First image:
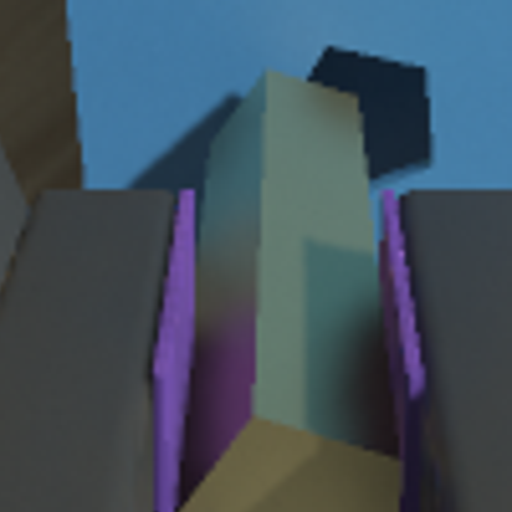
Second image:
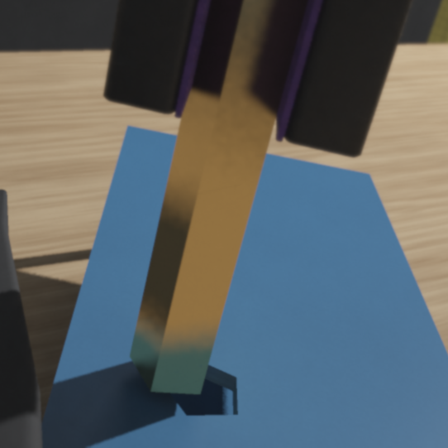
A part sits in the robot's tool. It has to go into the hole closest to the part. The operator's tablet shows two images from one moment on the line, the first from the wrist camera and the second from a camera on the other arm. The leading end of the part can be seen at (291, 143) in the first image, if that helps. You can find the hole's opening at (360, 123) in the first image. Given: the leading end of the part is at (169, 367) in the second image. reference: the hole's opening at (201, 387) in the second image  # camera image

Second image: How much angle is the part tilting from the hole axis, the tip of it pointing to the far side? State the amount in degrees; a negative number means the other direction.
0.0
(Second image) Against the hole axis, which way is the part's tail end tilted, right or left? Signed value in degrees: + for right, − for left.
0.0
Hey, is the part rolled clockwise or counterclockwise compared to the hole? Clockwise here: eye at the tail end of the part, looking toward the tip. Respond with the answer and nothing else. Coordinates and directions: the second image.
clockwise
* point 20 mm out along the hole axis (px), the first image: (368, 187)
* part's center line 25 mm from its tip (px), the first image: (292, 230)
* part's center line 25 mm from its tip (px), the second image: (200, 243)
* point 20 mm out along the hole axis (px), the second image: (227, 292)
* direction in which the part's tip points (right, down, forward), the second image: [-0.15, 0.90, 0.41]
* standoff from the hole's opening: 3 mm
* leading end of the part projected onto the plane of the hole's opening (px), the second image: (166, 381)
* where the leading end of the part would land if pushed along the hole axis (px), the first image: (291, 134)
